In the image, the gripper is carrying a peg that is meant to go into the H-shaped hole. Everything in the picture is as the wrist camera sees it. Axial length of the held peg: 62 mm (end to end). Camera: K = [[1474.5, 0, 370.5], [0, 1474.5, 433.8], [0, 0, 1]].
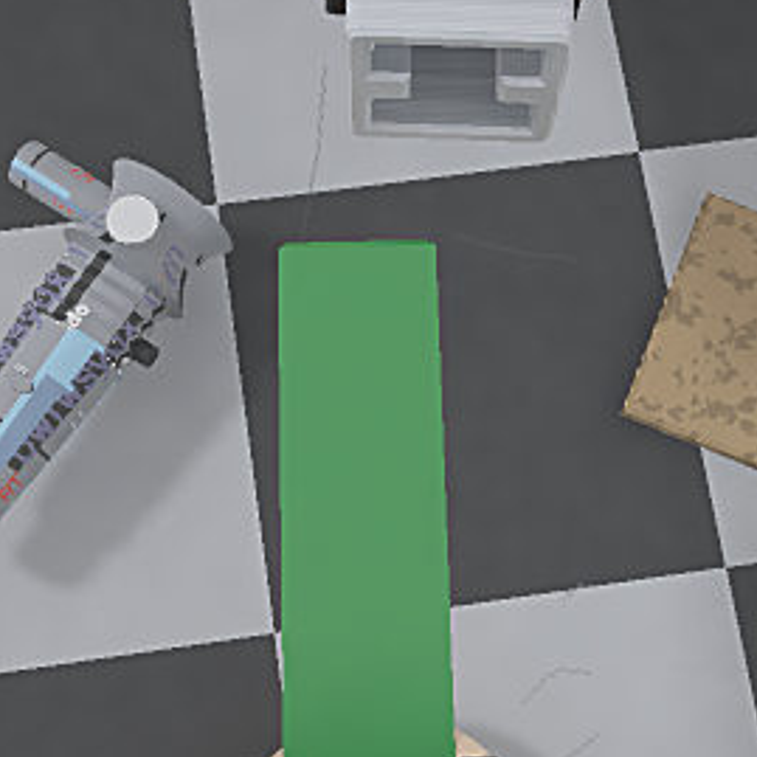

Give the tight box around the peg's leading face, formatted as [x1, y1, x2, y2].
[289, 240, 425, 291]
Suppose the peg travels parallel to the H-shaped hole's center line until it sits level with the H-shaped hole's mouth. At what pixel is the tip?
[364, 94]
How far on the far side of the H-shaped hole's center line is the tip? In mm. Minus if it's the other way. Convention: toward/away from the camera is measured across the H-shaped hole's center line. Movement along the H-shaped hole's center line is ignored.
1
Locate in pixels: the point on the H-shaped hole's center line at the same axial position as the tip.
[449, 266]
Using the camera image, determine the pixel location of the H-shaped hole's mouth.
[453, 92]
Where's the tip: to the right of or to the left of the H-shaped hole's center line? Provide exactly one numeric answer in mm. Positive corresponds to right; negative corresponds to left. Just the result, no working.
-6
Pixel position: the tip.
[357, 267]
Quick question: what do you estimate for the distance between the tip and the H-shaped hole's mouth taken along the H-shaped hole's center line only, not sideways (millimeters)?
13 mm
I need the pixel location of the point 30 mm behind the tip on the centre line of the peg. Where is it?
[368, 708]
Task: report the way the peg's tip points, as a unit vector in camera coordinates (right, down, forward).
[-0.03, -0.96, 0.26]
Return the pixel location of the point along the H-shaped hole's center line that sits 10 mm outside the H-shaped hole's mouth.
[450, 223]
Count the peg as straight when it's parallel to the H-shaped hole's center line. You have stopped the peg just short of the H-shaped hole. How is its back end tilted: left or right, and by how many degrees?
Right, 4°
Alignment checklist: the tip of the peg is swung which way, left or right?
left
